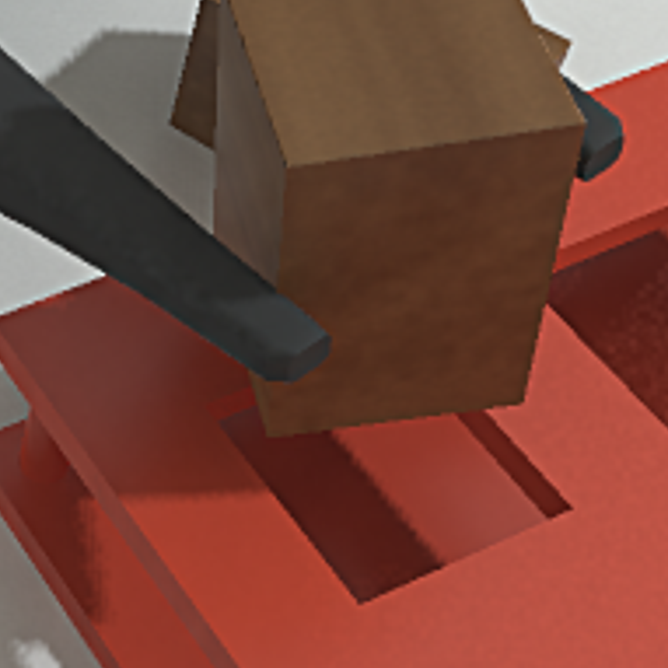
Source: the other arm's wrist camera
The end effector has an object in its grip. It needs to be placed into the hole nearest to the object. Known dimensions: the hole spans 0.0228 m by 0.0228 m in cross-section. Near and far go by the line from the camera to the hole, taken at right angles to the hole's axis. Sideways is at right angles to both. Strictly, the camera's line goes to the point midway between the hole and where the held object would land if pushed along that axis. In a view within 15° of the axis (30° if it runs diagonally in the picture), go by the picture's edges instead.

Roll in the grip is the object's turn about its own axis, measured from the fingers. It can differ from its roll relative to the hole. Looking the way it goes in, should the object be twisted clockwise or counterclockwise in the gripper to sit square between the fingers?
It should be twisted counterclockwise in the gripper.
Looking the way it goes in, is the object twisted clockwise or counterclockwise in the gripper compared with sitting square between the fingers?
It's twisted clockwise in the gripper.
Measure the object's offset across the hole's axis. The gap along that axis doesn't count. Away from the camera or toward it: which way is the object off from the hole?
away
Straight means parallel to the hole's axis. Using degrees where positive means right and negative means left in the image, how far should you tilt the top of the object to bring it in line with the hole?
8.9°
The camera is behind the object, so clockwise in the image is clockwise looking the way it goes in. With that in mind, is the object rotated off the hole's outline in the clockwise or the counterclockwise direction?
It's rotated off in the clockwise direction.
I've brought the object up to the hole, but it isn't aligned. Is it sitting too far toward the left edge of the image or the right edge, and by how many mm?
The left edge, 6 mm
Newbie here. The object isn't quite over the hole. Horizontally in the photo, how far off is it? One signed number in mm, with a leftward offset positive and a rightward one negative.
+6 mm
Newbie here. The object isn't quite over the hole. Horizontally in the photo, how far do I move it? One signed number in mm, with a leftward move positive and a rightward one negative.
-6 mm
